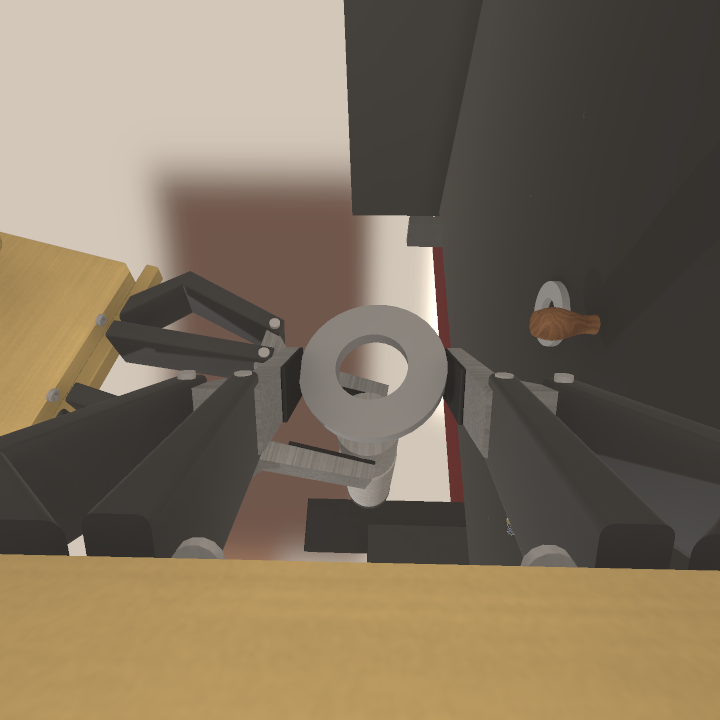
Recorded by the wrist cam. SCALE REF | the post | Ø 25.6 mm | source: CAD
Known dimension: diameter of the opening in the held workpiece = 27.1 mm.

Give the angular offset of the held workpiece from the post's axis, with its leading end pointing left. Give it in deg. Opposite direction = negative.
-7
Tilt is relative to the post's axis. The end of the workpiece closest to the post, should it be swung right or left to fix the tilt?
It should be swung left.
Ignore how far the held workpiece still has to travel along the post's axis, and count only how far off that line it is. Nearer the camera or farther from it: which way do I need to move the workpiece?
Nearer the camera.
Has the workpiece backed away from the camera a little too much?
Yes
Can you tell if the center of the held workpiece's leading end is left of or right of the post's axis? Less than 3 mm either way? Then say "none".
none
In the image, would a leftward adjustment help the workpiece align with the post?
Yes
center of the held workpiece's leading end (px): (373, 373)
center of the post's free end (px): (367, 423)
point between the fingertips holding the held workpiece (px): (372, 370)
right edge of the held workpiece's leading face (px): (446, 368)
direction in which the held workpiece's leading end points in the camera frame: [0.15, 0.47, 0.87]
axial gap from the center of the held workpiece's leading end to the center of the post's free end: 0.99 cm
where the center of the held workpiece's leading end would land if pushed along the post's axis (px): (373, 384)
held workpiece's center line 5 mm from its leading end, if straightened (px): (373, 367)
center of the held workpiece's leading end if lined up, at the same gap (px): (367, 413)
